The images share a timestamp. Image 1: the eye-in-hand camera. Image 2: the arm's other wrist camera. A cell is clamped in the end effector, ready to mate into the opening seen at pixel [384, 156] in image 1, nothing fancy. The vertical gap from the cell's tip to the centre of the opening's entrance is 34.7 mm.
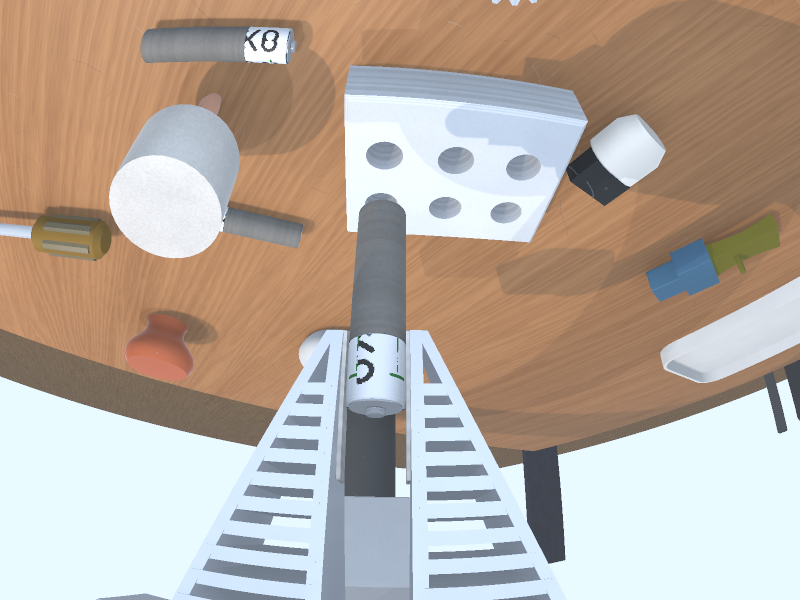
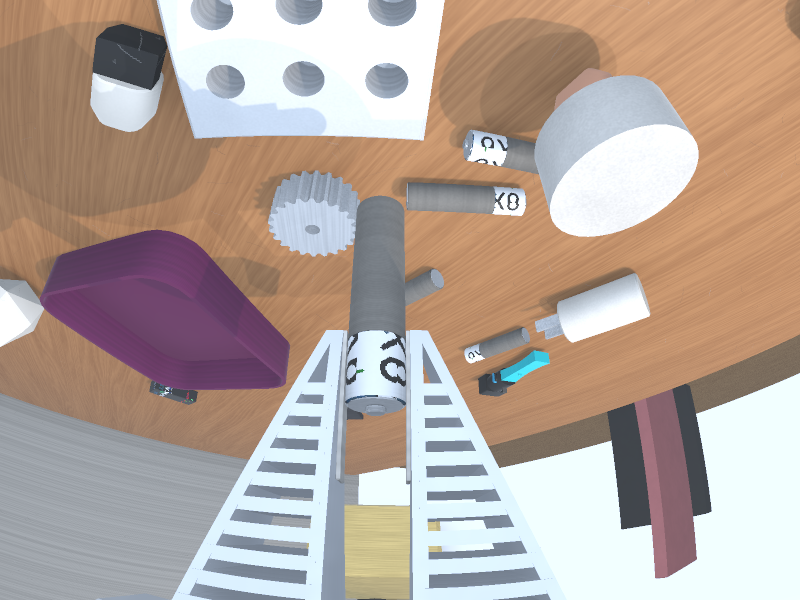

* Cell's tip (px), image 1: (382, 214)
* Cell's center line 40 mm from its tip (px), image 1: (376, 386)
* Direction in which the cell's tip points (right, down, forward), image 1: [0.01, -0.87, 0.50]
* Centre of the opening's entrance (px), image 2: (386, 81)
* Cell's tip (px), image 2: (380, 210)
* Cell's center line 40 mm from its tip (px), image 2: (375, 384)
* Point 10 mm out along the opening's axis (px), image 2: (385, 101)
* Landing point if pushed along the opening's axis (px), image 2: (384, 119)
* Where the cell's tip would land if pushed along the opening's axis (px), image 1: (386, 122)
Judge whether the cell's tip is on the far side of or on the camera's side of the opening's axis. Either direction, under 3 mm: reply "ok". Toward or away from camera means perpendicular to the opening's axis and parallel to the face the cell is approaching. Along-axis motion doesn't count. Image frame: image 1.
Camera's side
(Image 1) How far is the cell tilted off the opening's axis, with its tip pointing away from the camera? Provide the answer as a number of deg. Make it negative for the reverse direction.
0.0
